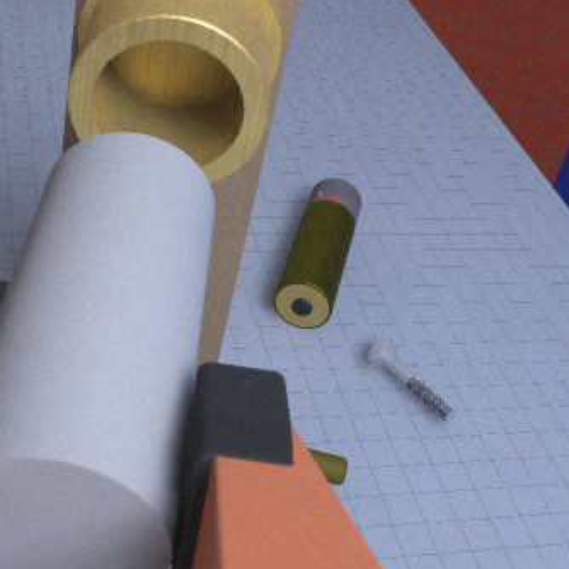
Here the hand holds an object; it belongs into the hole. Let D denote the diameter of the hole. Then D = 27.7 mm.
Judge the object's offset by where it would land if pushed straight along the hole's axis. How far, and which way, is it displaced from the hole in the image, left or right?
3.1 mm left

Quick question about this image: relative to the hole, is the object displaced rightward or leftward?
It's displaced leftward.

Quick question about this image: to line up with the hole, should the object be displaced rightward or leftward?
It should be displaced rightward.
